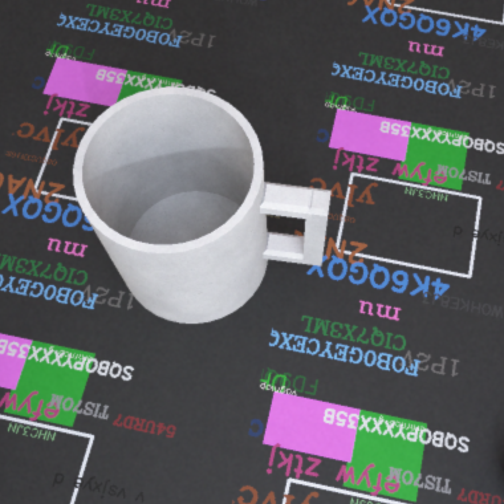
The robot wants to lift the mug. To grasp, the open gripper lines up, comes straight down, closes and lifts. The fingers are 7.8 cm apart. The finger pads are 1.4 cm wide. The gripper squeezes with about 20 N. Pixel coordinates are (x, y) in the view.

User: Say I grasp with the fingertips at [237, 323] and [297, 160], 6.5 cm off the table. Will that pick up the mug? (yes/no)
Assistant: yes
